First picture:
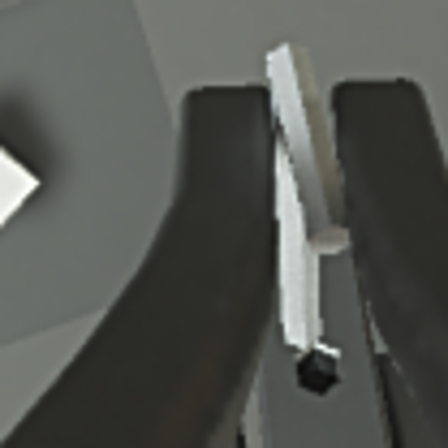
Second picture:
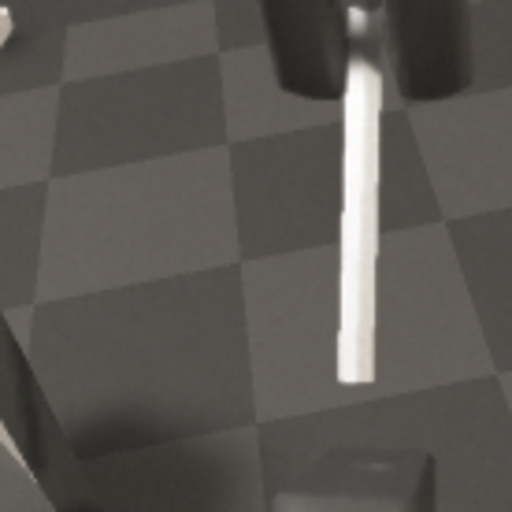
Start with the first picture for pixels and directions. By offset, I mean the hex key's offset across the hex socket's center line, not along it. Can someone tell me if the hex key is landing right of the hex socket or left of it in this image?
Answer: It's landing left of it.
